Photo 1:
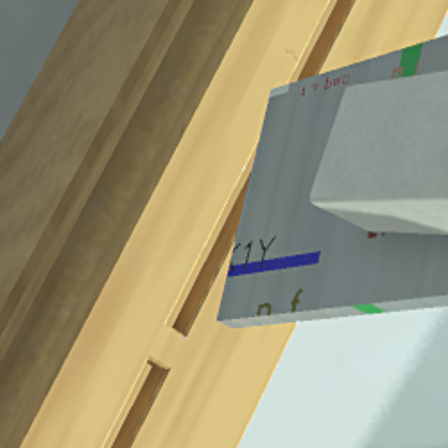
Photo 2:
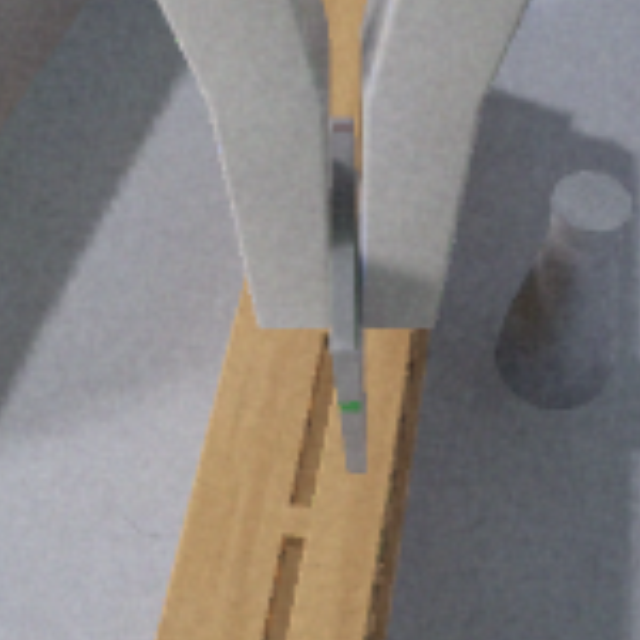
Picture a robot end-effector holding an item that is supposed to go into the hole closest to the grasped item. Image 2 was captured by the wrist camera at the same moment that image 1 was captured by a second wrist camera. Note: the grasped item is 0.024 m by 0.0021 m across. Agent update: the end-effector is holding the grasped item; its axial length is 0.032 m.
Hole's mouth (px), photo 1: (228, 225)
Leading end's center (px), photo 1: (251, 206)
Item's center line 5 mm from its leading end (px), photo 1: (284, 199)
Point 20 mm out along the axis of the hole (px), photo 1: (345, 231)
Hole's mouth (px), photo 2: (319, 415)
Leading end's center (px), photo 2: (356, 372)
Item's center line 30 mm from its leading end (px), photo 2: (344, 238)
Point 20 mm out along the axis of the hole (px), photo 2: (315, 317)
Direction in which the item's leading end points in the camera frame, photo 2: [0.07, 0.40, 0.91]
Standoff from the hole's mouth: 10.2 mm
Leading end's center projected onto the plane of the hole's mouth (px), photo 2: (355, 419)
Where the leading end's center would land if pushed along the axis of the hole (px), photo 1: (196, 204)

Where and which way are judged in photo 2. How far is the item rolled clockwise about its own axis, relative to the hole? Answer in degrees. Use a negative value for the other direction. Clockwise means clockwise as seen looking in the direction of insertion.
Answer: -9

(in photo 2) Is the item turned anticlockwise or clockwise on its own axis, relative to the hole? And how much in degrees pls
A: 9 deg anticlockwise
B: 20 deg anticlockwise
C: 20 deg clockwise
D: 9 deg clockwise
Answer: A

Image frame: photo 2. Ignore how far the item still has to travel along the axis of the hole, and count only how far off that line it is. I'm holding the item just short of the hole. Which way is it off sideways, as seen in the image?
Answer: Right.

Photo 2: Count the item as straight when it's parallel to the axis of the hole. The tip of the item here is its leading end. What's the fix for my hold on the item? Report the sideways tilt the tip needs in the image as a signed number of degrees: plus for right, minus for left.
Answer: -3°

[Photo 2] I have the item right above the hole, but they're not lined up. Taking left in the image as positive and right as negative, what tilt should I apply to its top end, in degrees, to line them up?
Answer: -3°

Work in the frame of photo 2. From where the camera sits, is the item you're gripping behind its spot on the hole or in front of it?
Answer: In front

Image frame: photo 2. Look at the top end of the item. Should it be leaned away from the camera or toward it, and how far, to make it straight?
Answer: Away from the camera, 10 degrees
